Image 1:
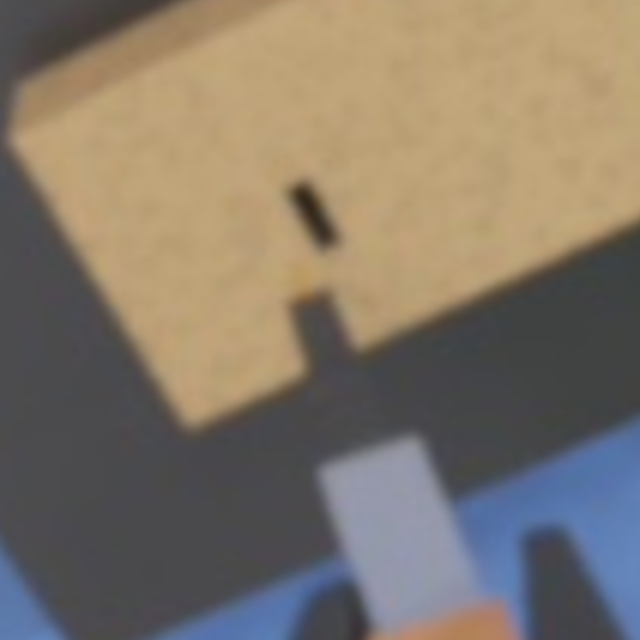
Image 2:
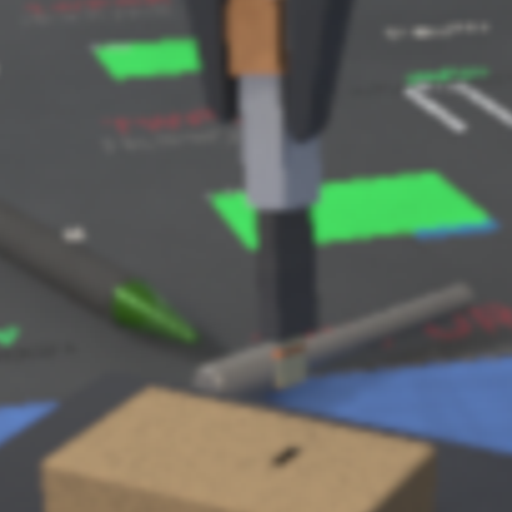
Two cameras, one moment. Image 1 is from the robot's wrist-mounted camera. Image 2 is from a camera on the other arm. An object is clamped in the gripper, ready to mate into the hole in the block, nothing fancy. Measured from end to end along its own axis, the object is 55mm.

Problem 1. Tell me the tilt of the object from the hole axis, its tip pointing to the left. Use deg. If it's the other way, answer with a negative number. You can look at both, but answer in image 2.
-1.1
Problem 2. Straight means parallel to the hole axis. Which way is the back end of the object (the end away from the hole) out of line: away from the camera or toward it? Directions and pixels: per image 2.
Away from the camera
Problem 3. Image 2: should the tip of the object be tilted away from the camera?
yes
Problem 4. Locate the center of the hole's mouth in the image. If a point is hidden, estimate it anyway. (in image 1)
x=313, y=216
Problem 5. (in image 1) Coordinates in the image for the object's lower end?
x=301, y=289
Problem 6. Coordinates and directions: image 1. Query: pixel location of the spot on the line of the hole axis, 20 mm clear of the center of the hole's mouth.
x=326, y=338
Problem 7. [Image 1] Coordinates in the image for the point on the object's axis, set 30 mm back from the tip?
x=395, y=535
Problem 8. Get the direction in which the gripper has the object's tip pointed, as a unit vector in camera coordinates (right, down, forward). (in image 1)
[-0.26, -0.54, 0.80]
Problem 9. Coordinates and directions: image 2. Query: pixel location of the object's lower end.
x=291, y=384
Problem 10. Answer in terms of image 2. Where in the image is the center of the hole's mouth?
x=286, y=456
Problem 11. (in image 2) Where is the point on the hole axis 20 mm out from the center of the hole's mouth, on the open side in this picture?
x=283, y=331
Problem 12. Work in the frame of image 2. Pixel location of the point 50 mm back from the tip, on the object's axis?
x=276, y=26
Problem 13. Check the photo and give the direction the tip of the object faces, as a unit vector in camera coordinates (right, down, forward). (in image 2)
[0.04, 0.96, 0.29]
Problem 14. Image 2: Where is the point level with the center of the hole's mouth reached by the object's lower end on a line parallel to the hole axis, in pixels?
x=292, y=459
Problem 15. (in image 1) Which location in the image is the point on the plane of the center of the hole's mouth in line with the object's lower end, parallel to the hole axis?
x=295, y=218
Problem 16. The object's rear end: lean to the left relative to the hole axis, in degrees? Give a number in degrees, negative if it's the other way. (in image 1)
-9.1
